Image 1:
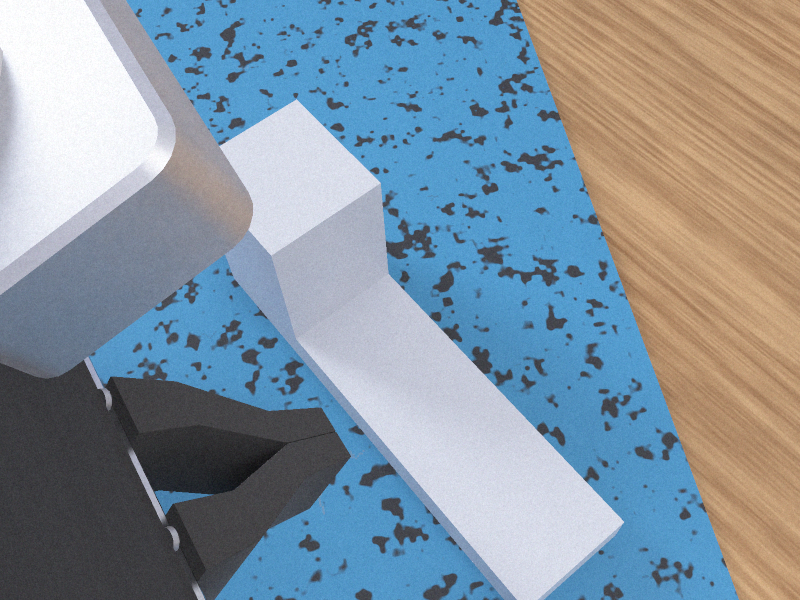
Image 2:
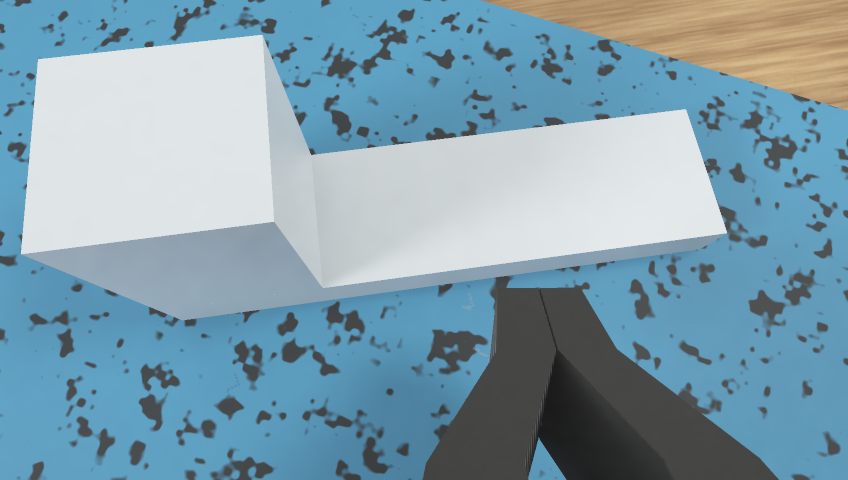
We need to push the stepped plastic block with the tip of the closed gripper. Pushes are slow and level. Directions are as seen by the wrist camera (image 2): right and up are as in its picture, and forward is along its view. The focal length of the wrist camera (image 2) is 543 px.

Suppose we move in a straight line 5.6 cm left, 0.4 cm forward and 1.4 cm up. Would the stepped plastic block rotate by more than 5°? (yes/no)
yes

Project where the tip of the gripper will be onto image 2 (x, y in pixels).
(249, 259)

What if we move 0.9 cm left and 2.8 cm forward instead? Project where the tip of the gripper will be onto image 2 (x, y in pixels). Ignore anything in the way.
(472, 315)
